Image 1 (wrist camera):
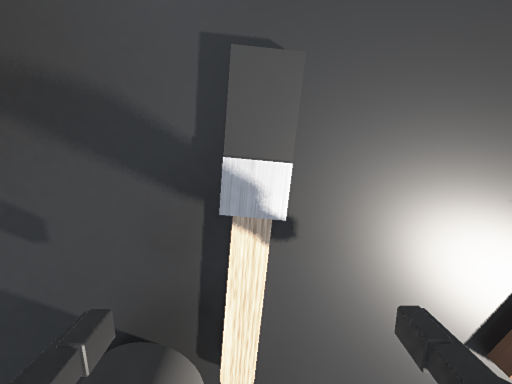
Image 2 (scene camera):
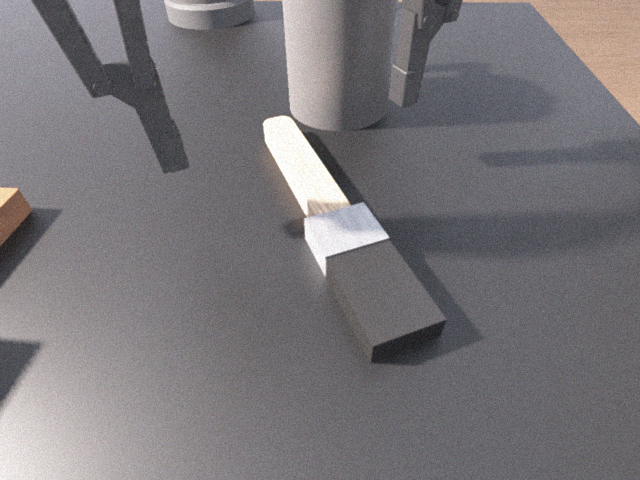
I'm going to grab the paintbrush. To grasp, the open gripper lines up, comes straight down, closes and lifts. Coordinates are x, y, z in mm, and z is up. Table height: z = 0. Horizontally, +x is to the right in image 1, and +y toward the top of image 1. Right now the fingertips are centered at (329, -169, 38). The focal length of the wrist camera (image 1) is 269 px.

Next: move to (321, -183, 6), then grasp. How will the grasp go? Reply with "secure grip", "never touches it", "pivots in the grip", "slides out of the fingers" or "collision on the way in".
secure grip

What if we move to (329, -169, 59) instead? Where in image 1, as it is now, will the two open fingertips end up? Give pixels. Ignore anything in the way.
(81, 367) and (428, 363)

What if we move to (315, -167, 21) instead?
(102, 292) and (344, 289)

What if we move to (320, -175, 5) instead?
(131, 287) and (343, 285)
